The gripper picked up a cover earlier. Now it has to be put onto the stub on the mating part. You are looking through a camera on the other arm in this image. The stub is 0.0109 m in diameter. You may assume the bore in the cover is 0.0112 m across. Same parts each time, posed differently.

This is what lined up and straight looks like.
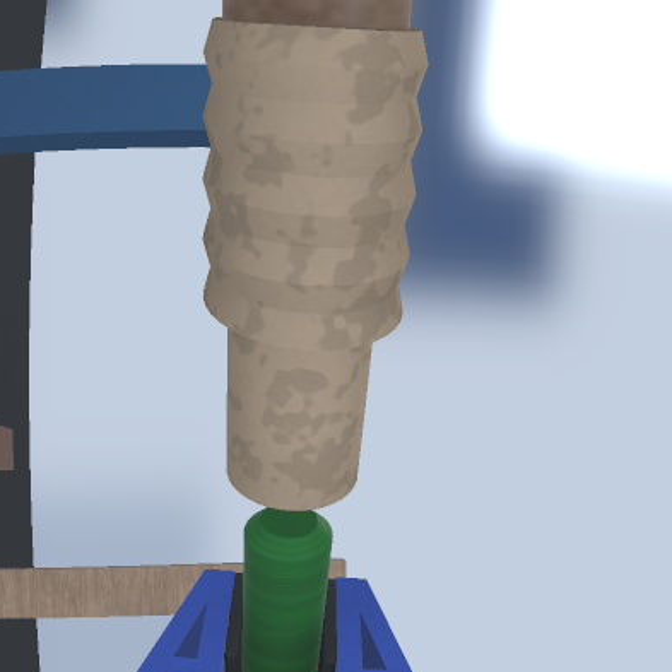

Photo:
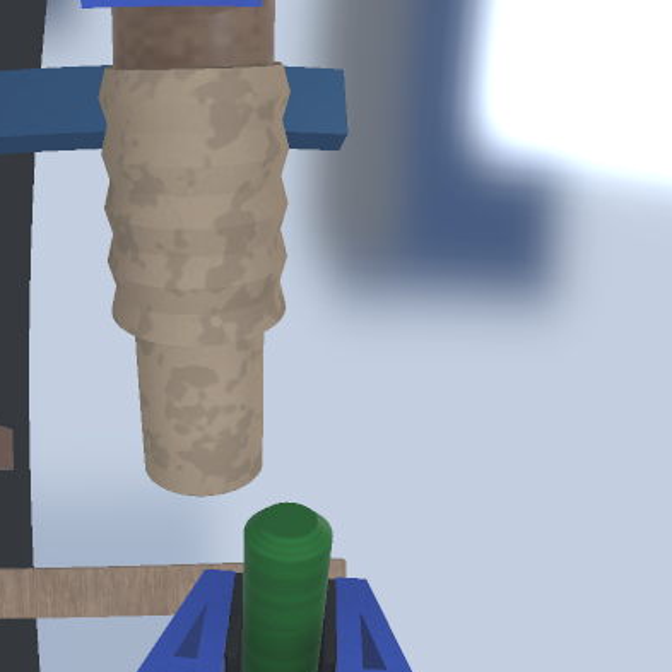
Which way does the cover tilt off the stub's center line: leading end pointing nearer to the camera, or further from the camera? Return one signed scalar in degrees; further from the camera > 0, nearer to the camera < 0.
-2.7
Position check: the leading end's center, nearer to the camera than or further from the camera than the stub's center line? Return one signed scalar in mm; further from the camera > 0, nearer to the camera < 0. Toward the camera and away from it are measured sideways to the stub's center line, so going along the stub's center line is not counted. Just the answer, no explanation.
+8.7
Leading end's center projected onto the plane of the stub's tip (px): x=204, y=475

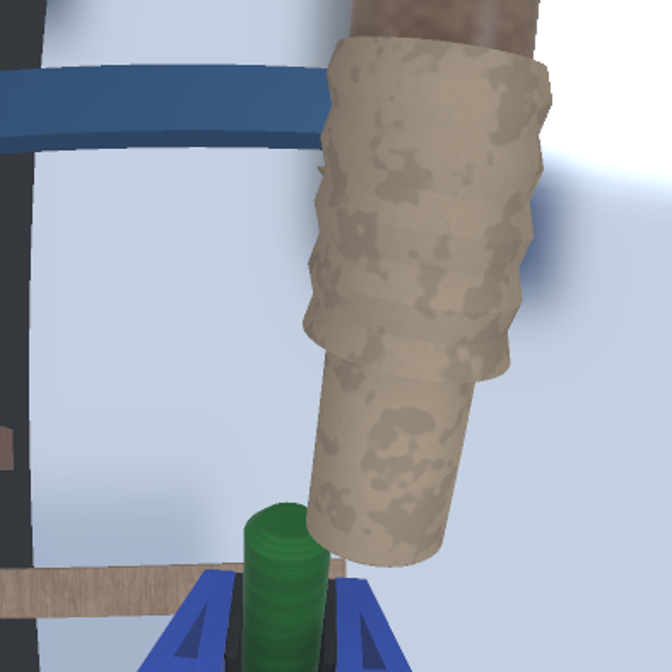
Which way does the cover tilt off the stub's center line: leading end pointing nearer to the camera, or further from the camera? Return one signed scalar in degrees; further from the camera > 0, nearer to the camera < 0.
-8.8
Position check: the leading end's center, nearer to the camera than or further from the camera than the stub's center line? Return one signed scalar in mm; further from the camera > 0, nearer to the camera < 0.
-7.2
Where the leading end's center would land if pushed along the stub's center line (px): x=368, y=568

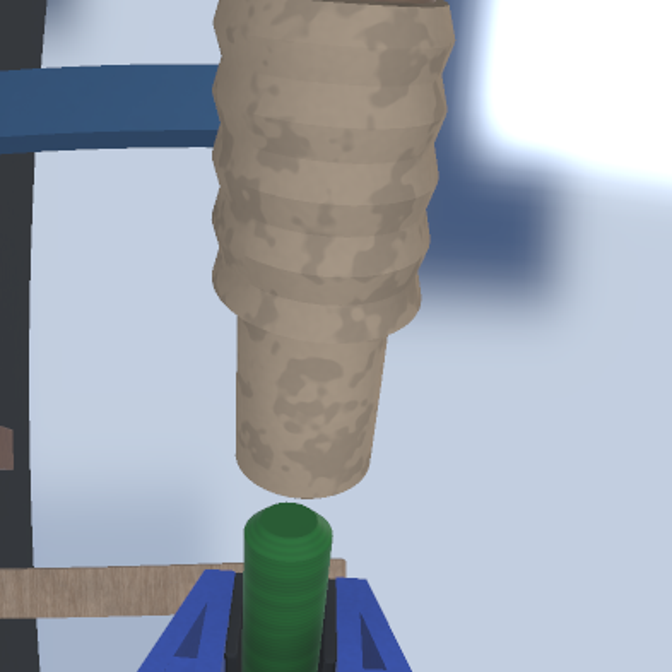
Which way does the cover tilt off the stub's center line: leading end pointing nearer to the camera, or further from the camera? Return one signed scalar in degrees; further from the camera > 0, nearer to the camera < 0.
+4.3
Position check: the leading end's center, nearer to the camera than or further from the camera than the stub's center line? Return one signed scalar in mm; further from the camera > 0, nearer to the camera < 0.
-1.1
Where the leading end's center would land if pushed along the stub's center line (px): x=297, y=526

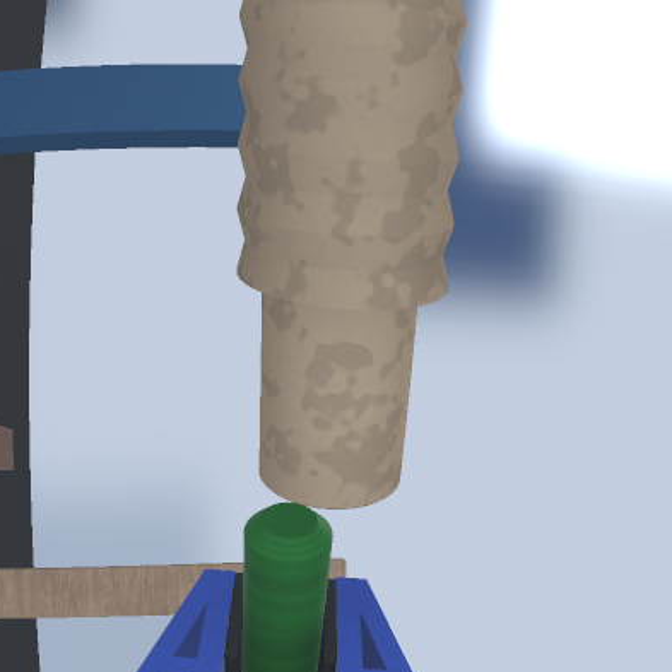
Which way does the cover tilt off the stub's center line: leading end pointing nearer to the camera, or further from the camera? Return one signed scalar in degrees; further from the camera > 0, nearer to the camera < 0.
-7.1
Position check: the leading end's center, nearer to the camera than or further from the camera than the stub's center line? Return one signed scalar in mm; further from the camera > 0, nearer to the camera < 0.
-5.4
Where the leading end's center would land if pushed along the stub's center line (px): x=322, y=551

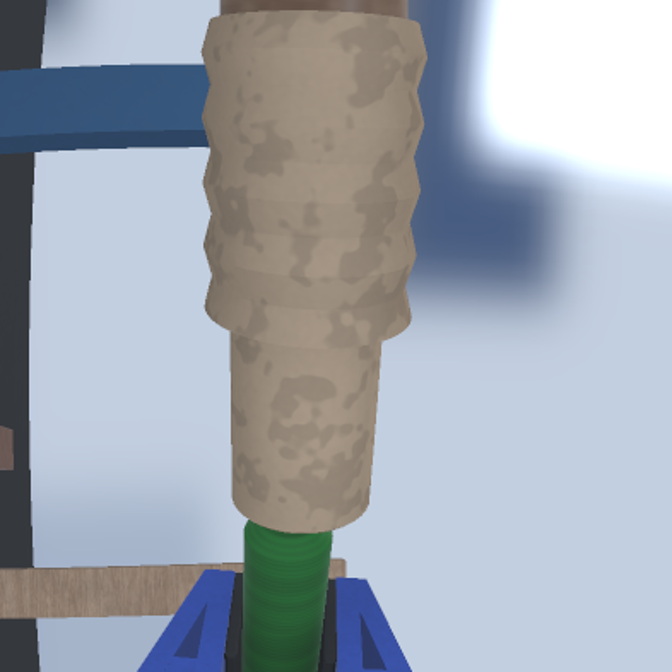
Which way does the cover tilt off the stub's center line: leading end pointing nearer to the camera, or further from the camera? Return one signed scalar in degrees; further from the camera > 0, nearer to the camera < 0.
-6.1
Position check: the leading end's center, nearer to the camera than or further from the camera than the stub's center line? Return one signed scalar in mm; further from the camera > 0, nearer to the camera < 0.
-5.1
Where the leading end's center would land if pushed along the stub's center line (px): x=297, y=548

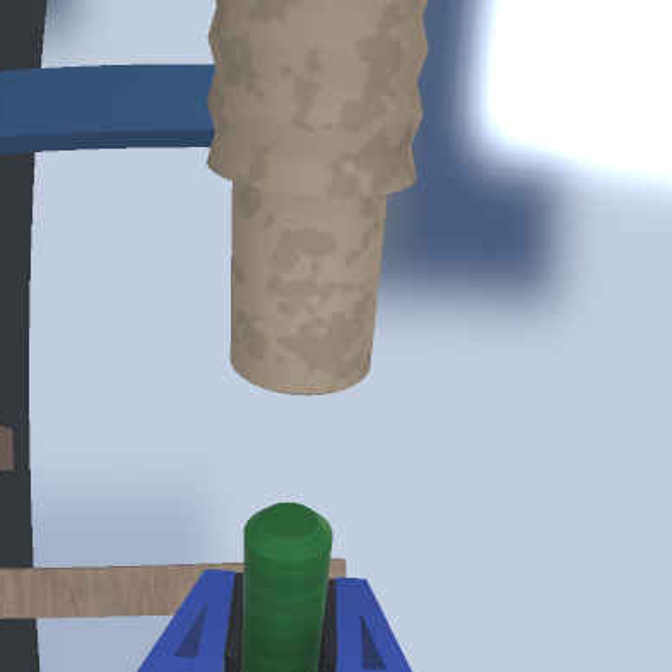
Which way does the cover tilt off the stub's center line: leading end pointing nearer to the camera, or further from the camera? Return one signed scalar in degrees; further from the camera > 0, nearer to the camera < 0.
0.0
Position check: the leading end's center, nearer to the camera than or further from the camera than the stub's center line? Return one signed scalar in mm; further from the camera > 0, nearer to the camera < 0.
+1.6
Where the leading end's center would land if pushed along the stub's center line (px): x=291, y=511

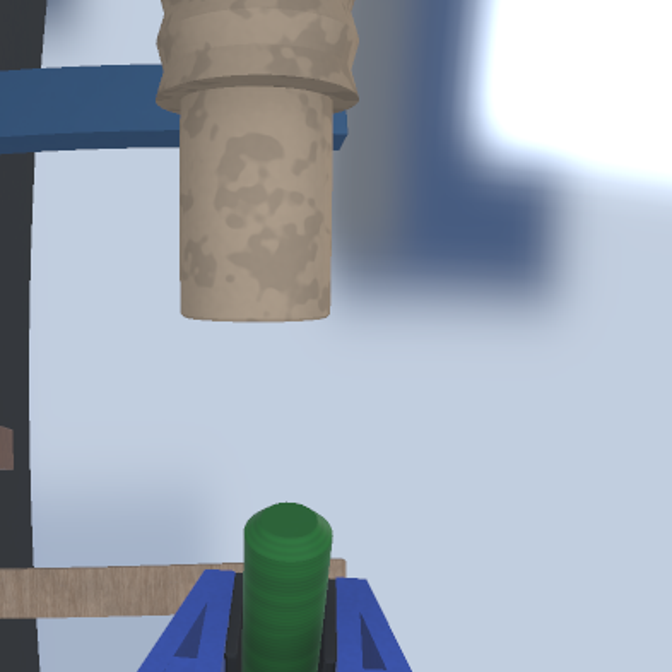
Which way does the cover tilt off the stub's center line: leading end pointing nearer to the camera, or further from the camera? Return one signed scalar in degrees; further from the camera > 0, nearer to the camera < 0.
-19.0
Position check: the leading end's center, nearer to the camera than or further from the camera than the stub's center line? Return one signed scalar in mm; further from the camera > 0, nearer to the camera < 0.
-1.1
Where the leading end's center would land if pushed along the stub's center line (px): x=250, y=523
